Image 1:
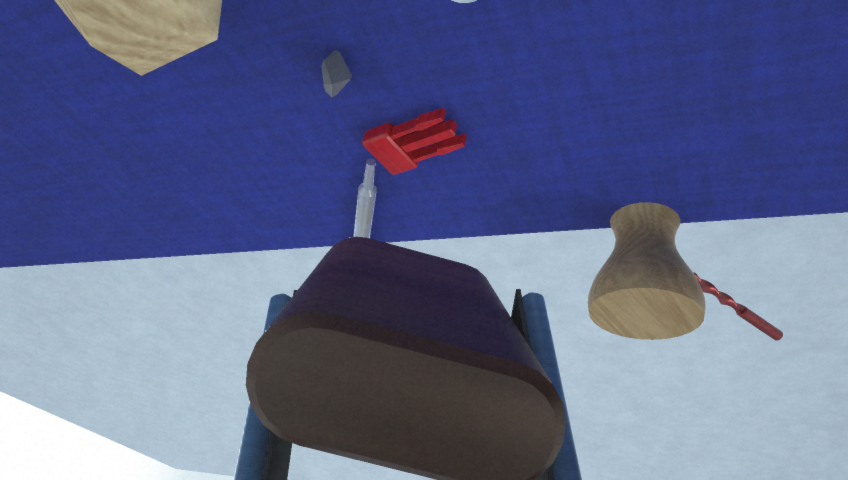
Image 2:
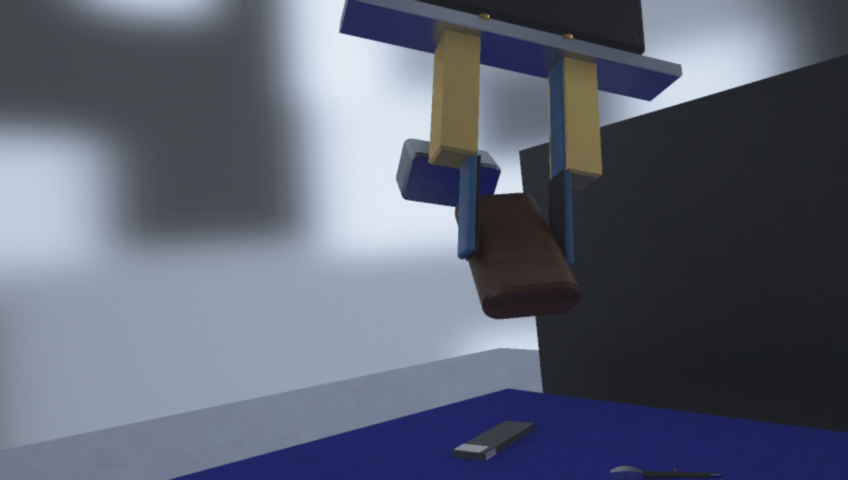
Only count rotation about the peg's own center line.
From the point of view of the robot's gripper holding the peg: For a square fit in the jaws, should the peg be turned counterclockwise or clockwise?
Counterclockwise
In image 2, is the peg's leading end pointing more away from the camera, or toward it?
Toward
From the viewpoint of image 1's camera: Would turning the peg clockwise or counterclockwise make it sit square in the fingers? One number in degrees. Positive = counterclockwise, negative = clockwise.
15
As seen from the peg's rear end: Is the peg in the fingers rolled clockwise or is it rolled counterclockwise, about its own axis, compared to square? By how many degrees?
Clockwise, 15 degrees
